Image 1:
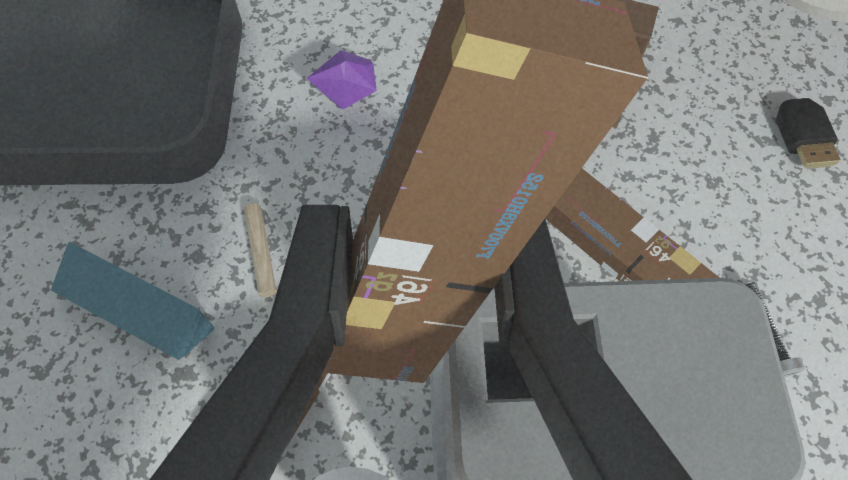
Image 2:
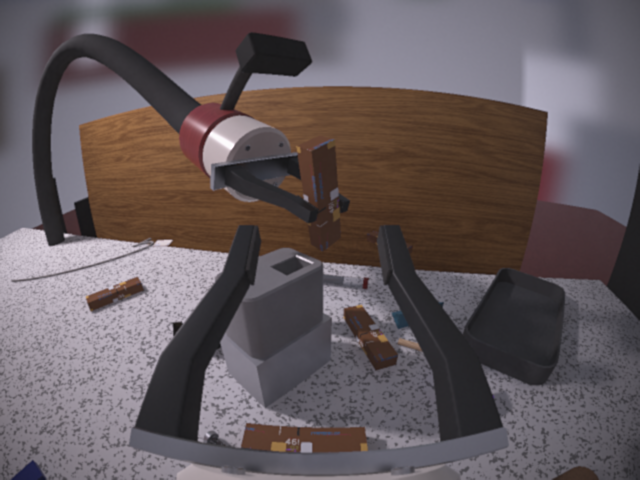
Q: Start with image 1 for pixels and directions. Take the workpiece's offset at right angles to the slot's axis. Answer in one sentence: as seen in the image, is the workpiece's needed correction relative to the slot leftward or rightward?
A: Its needed correction is rightward.

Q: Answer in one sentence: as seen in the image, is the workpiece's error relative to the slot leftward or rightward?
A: Its error is leftward.

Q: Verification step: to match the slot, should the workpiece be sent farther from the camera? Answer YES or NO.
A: YES

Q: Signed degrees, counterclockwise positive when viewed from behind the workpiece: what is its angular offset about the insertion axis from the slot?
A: -2.1

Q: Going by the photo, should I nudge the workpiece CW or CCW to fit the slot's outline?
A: Nudge it 2.1° CCW.

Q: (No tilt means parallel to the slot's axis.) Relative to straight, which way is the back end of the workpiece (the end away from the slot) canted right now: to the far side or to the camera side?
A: Far side

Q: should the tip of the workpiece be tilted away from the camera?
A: yes

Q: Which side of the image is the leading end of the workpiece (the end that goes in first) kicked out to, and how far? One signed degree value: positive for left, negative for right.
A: 15.0°

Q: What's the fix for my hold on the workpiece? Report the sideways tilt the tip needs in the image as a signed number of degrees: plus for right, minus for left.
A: 15.0°
